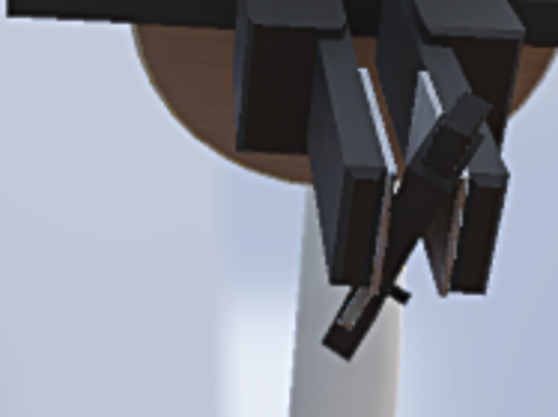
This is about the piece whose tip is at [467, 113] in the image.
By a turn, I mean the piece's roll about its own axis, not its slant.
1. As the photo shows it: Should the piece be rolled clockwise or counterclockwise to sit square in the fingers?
Counterclockwise
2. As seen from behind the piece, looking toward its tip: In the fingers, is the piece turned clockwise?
No
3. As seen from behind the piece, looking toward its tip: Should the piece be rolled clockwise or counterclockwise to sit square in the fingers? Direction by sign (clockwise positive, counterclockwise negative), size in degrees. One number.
31
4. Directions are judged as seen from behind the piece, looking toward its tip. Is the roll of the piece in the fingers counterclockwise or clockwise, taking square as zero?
Counterclockwise
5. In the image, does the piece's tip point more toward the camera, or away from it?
Toward
